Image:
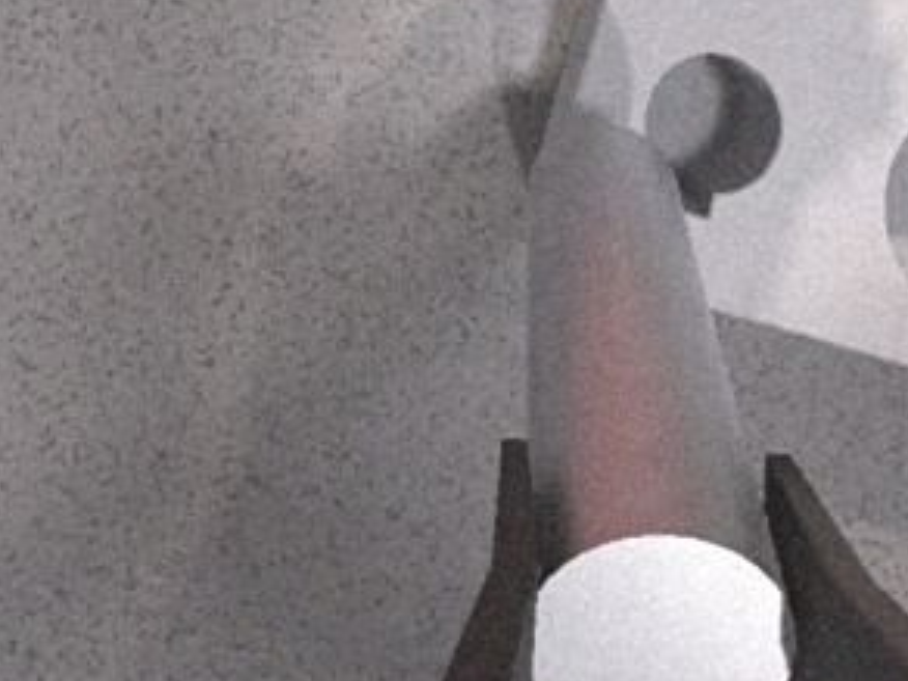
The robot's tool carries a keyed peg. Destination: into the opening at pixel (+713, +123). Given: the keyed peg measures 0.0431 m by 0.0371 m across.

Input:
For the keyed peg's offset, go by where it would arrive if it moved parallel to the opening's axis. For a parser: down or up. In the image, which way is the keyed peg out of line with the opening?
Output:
down

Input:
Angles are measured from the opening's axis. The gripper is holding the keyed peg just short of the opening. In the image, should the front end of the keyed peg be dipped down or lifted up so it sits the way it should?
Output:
down

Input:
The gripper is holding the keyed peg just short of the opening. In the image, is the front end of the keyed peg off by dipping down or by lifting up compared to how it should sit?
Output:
up

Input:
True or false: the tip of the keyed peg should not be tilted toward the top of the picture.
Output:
True

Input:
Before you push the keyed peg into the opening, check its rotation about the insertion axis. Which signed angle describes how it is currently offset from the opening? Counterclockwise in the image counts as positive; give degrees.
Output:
+13°

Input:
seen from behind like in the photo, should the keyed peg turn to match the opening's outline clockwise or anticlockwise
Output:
clockwise

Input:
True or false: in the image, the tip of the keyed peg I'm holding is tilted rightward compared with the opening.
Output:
True

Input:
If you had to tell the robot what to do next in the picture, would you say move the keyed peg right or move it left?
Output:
I'd say move it right.

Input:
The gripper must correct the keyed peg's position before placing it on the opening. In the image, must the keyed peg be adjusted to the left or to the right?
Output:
To the right
